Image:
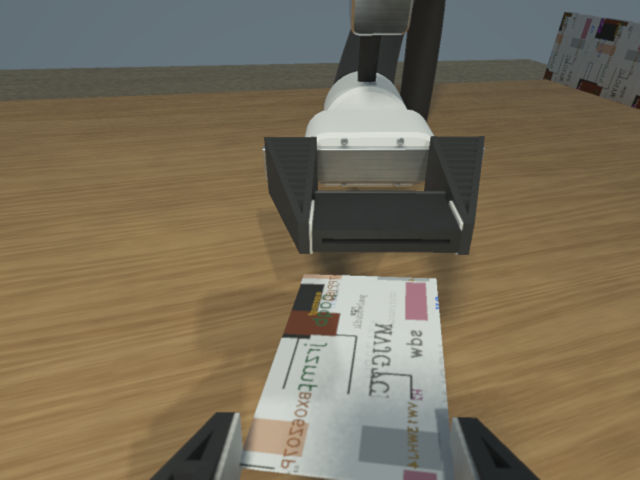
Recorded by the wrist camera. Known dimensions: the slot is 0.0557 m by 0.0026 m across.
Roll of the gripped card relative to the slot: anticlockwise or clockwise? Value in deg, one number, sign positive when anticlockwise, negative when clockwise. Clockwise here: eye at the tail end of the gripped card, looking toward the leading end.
3.9
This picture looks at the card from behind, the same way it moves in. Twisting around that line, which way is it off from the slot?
Counterclockwise.
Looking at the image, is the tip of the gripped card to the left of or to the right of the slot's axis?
Left
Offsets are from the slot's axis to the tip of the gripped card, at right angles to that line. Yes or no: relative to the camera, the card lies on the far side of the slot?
Yes
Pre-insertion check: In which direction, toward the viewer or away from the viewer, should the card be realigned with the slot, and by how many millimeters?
Toward the viewer, 5 mm
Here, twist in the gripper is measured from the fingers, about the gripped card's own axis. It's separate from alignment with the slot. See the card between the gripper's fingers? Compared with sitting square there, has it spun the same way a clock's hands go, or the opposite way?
It has spun the opposite way to a clock's hands, by 3.9°.
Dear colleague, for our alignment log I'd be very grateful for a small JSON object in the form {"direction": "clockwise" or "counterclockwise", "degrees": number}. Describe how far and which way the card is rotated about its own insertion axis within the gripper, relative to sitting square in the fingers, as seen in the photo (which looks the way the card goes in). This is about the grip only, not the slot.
{"direction": "counterclockwise", "degrees": 3.9}
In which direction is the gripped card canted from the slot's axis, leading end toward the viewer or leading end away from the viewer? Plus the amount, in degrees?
1.8 degrees away
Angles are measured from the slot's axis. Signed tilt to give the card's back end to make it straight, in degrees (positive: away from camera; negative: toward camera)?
+1.8°
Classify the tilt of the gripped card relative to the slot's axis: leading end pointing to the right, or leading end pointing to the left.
Right
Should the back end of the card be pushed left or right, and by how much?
Right, 7.6°
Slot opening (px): [385, 241]
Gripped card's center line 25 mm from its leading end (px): [362, 316]
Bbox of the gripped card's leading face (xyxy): [307, 274, 432, 279]
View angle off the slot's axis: 32.1 degrees
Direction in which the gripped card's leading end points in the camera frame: [0.17, -0.51, 0.84]
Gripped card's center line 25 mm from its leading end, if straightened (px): [372, 317]
